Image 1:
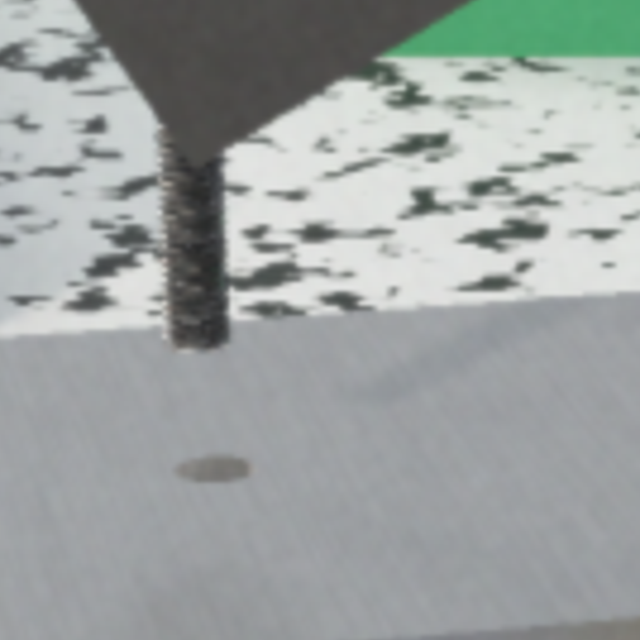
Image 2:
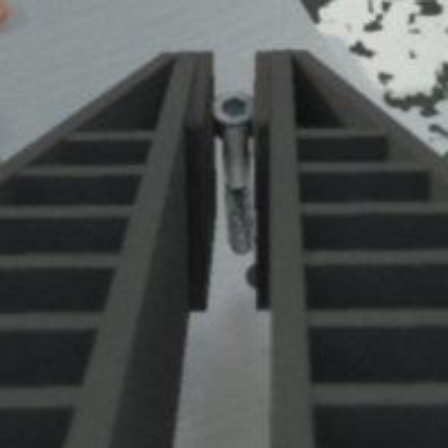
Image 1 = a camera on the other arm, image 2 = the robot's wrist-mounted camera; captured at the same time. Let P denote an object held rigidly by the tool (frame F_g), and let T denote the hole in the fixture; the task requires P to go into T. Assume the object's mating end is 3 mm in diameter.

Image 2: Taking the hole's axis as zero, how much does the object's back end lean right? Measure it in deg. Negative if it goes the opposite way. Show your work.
Tip at [240, 244]
20 mm back along its center line: [235, 129]
If it were straight, that would be at [234, 131]
The difference has a component of 0.3 px right
At about 10.07 px/mm, that's 0.3 / 10.07 = 0.0 mm
Its back end leans asin(0.0 / 20) = 0° that way
=> 0

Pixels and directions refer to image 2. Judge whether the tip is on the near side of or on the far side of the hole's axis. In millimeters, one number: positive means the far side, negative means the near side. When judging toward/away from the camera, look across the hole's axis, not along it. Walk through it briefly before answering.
Image 2: tip at [240, 244], hole at [260, 275]
Image 1: tip at [197, 344], hole at [214, 469]
Let g be the gap along the axis, d the offset away from image 2's camera, and s the offset to the right in image 2
s ≈ -2.0 mm
In image 2 it looks 3.4 mm out along the axis: 0.52 g + 0.85 d + 0.01 s = 3.4
In image 1 it looks 5.3 mm out along the axis: 0.95 g + 0.08 d + 0.31 s = 5.3
Solving: g = 6.2 mm, d = 0.2 mm
=> 0.2

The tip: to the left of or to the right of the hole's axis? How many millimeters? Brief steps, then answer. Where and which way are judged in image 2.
Tip at [240, 244], hole at [260, 275]
Gap along the axis ≈ 6.2 mm
Pushed straight in, it lands at [242, 275]
Its miss has a component of 18.4 px left
Scale that way ≈ 8.98 px/mm
Offset = 18.4 / 8.98 = 2.0 mm
=> 2.0 mm left
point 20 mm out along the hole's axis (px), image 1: [204, 16]
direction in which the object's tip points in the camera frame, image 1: [0.02, 0.98, 0.22]
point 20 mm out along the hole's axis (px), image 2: [256, 169]
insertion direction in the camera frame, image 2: [0.03, 0.74, 0.67]
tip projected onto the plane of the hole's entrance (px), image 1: [200, 484]

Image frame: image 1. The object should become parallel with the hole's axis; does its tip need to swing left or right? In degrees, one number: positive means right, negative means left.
-1

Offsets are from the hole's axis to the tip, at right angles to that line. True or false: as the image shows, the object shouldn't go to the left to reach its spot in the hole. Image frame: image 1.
True
